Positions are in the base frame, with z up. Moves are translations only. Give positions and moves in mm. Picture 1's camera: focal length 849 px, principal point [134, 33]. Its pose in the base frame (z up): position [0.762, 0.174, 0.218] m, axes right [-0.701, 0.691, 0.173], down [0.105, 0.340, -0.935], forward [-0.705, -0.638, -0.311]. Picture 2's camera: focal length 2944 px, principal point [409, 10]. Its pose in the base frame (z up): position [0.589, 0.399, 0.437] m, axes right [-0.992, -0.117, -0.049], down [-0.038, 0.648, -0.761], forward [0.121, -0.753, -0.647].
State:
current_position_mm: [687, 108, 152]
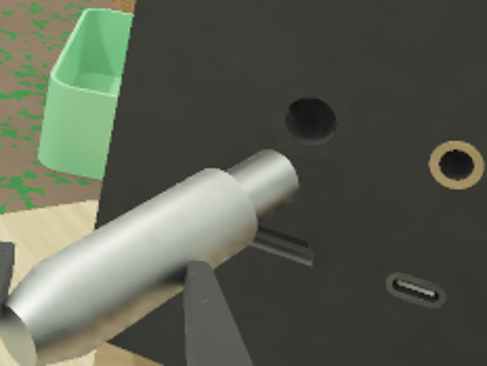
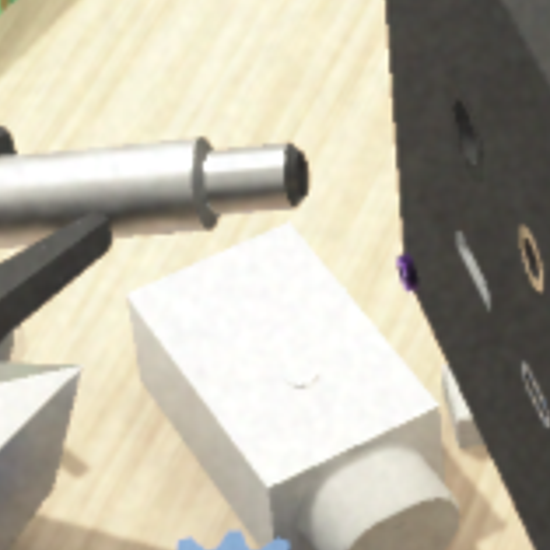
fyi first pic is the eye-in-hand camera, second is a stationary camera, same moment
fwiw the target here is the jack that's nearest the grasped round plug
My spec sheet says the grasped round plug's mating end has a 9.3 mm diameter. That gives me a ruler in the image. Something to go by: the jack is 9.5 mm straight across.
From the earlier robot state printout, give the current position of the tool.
[687, 108, 152]
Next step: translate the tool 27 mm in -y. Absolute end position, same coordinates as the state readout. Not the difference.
[687, 81, 152]
